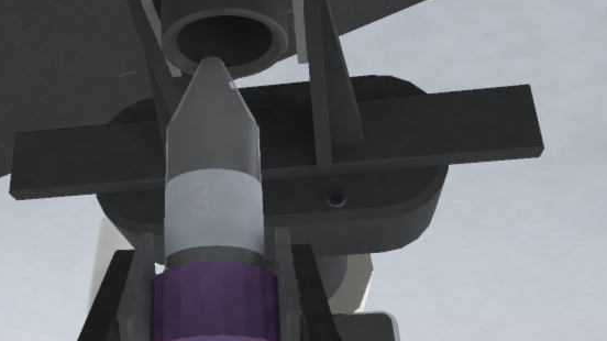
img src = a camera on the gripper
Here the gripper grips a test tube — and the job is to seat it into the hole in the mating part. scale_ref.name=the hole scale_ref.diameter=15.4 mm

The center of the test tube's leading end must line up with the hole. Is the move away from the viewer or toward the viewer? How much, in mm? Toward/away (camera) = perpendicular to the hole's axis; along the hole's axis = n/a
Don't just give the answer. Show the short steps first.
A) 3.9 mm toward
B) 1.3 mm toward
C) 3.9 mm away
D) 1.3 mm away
Tip at (211, 63), hole at (224, 48)
Gap along the axis ≈ 0.2 mm
Pushed straight in, it lands at (211, 61)
Its miss has a component of 13.0 px away from the viewer
Scale that way ≈ 3.35 px/mm
Offset = 13.0 / 3.35 = 3.9 mm
=> A

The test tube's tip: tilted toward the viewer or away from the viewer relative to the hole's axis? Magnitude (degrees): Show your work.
If it were straight, the test tube would be seen about 58° from end-on
It's seen about 55° from end-on
Its back end leans 58 - 55 = 3° toward the viewer, so its tip points away from the viewer
=> away, 3°

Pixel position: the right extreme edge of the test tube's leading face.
(222, 62)

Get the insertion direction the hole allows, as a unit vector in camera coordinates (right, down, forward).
[-0.03, -0.92, 0.39]

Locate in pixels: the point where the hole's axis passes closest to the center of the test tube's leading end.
(224, 49)
